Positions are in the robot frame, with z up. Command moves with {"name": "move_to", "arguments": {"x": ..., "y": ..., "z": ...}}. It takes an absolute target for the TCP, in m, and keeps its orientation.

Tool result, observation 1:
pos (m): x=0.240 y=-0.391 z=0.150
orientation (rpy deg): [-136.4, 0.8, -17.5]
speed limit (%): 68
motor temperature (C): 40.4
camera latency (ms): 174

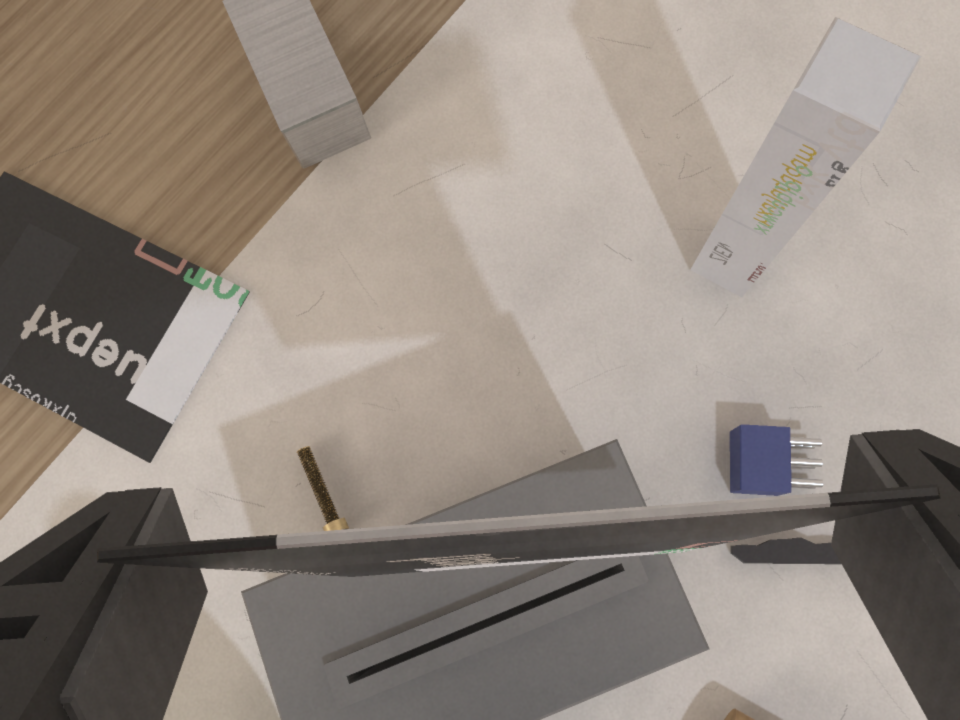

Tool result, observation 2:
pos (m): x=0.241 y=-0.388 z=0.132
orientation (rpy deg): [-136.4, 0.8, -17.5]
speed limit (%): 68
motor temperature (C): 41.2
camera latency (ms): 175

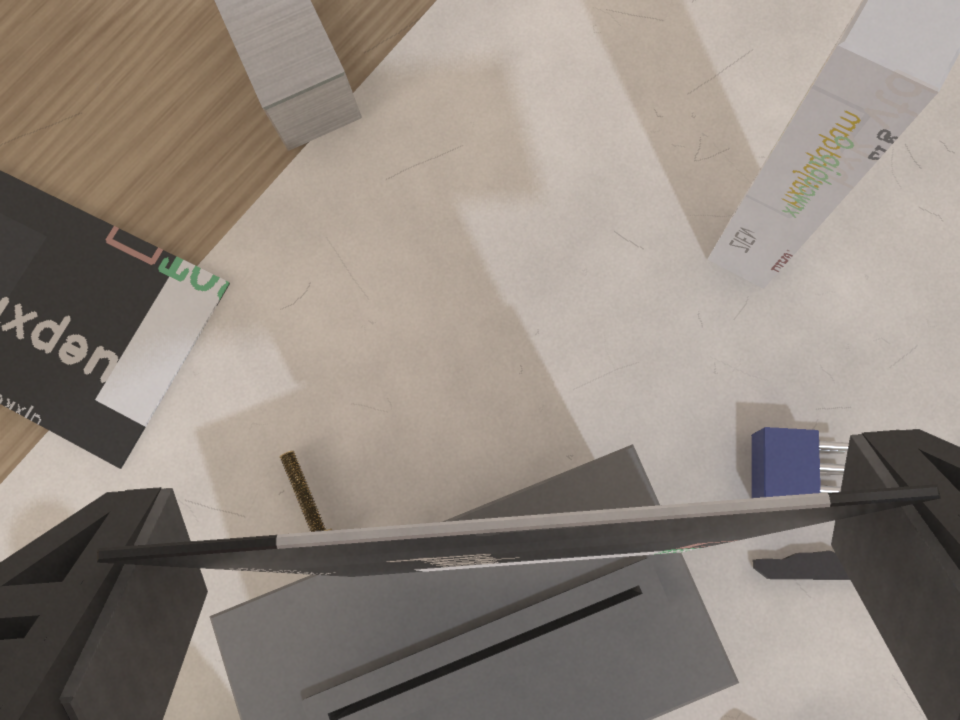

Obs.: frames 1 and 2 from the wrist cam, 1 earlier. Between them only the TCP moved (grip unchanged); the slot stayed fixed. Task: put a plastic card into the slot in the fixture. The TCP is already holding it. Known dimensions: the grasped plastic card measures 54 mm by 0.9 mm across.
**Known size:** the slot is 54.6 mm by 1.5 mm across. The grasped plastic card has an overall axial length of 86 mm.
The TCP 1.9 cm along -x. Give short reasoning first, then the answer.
Now at x=0.241 y=-0.388 z=0.132
Move by x=-0.019 y=0.000 z=0.000
x: 0.241 - 0.019 = 0.222
y: -0.388 + 0.000 = -0.388
z: 0.132 + 0.000 = 0.132
=> {"name": "move_to", "arguments": {"x": 0.222, "y": -0.388, "z": 0.132}}
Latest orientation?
[-136.4, 0.8, -17.5]
